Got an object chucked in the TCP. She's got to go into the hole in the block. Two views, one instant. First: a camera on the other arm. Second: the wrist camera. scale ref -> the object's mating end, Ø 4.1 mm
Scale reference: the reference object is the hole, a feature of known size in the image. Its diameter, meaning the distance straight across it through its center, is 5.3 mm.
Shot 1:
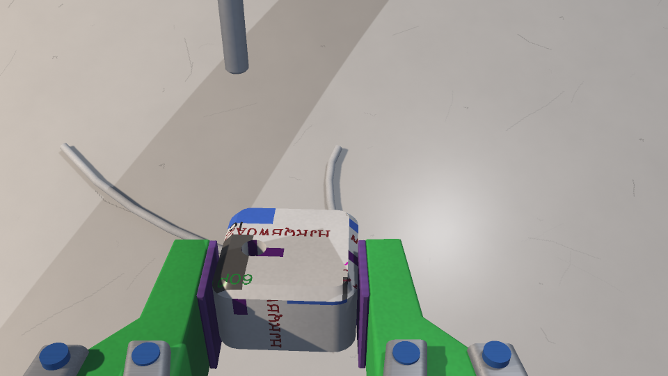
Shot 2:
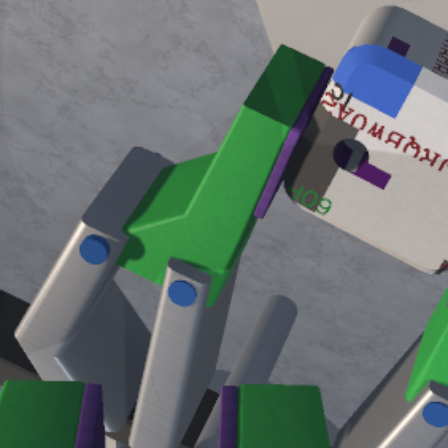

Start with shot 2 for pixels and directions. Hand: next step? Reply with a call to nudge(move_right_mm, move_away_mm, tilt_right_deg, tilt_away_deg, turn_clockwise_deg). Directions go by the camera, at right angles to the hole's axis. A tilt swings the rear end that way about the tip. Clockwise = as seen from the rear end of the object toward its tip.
nudge(0.0, 0.1, 0, 0, 0)
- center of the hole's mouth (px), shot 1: (253, 247)
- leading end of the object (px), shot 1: (237, 70)
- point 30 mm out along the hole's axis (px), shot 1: (242, 122)
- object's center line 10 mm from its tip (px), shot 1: (231, 13)
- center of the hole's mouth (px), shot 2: (350, 155)
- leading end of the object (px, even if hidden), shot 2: (281, 307)
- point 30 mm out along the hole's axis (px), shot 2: (301, 263)
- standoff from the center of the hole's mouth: 40.2 mm
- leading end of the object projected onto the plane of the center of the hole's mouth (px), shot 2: (351, 154)
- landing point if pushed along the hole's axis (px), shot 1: (253, 247)
